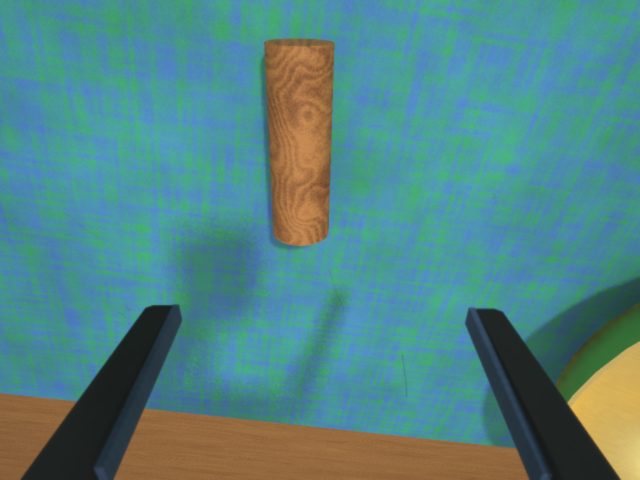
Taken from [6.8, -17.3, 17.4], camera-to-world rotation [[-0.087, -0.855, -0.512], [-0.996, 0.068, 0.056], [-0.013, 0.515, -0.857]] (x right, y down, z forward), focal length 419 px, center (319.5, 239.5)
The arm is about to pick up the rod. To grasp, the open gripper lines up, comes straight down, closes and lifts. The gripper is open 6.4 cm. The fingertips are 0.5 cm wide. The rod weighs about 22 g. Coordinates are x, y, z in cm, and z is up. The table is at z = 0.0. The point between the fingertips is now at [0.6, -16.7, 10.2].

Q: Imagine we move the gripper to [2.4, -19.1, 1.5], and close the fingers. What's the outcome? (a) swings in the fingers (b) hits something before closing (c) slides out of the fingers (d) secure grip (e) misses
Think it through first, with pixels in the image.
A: Open fingertips: [298, 119] and [469, 120]
Their height above the table: 1.5 cm
Way in: a finger hits the rod at [296, 132].
Answer: b

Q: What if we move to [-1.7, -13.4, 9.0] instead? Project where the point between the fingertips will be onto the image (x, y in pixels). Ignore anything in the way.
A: [212, 355]

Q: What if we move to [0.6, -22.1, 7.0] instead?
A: [513, 227]

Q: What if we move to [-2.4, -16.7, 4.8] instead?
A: [330, 280]

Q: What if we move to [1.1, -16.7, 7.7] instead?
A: [322, 237]

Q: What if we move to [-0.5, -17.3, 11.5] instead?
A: [354, 393]

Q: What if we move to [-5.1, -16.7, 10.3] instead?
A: [339, 466]

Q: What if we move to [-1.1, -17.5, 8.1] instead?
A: [354, 308]

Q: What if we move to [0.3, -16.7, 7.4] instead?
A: [324, 255]
